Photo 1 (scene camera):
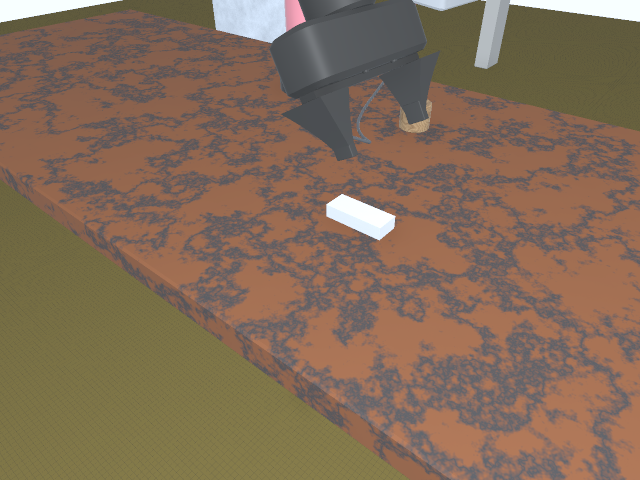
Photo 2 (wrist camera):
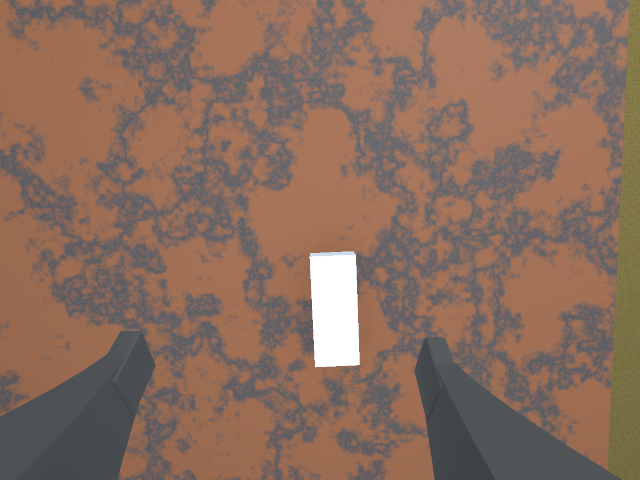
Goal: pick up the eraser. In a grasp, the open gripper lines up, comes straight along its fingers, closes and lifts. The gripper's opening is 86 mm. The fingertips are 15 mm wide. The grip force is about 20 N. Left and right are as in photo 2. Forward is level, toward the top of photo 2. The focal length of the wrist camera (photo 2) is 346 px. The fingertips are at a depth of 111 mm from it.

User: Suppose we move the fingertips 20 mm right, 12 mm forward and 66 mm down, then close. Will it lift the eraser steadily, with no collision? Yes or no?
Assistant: Yes

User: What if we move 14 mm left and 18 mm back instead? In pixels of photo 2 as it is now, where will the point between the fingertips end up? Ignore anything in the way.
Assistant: [241, 406]

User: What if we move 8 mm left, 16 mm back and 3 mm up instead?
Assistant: [258, 405]

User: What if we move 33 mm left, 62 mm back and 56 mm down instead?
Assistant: [229, 424]

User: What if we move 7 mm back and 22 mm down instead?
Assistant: [290, 346]
